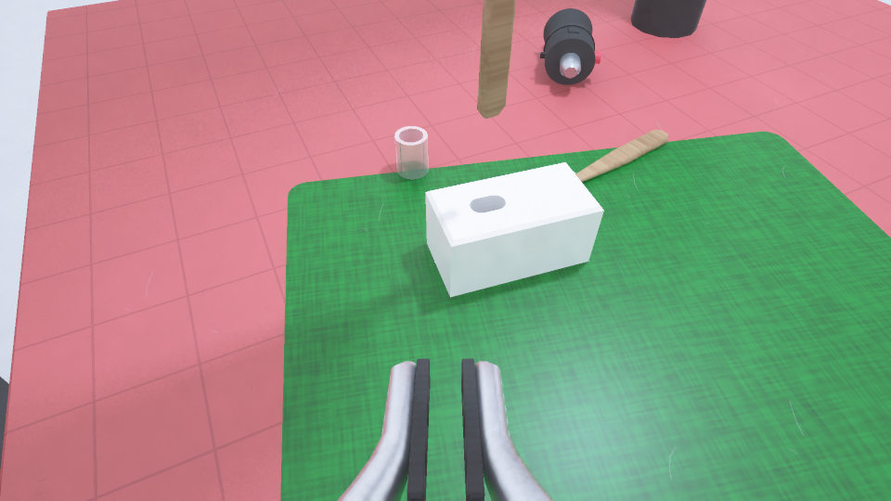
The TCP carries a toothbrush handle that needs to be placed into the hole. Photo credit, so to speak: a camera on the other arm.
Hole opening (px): [487, 203]
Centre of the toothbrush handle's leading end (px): [490, 114]
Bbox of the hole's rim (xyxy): [469, 195, 505, 212]
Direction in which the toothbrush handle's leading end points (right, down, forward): [-0.01, 0.69, 0.73]
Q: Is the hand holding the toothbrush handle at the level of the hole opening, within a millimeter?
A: No
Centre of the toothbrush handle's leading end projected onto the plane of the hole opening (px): [484, 197]
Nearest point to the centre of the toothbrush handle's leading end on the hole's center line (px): [495, 120]
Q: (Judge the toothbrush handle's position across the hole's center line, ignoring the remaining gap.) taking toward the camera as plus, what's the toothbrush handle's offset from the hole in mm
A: -4.3 mm
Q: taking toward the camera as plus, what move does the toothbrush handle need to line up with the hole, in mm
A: +4.3 mm
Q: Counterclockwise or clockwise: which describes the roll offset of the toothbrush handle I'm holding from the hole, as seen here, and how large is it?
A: Counterclockwise, 11°.
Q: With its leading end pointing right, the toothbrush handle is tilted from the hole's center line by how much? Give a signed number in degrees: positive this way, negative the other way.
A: 0
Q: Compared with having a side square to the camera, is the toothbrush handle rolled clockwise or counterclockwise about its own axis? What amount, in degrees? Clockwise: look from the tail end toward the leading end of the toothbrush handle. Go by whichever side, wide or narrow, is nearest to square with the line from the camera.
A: Counterclockwise, 36°
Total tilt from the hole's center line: 0°
